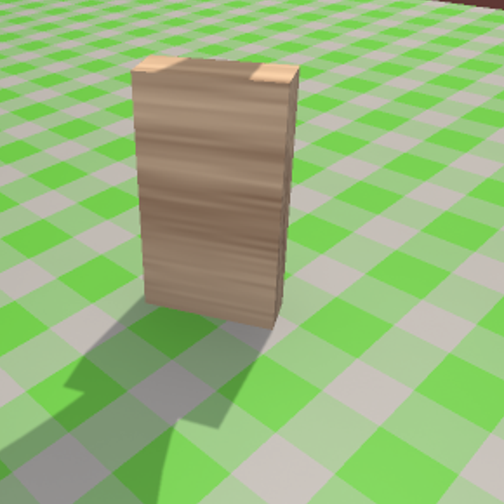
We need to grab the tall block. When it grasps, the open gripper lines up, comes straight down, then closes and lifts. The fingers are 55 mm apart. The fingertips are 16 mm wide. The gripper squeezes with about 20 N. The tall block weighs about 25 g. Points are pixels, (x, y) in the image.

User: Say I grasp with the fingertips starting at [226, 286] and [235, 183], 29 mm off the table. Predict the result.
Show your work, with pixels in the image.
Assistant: Way in: clear.
The fingers overlap it by 47 mm from their tips.
Width at the pads: 18 mm
Once gripped, the pads press on it head-on.
Weight: about 25 g
Center of mass: [213, 197], 5 mm horizontally from the middle of where it's gripped
The pads can hold that.
Answer: It's held firmly, and lifts cleanly.
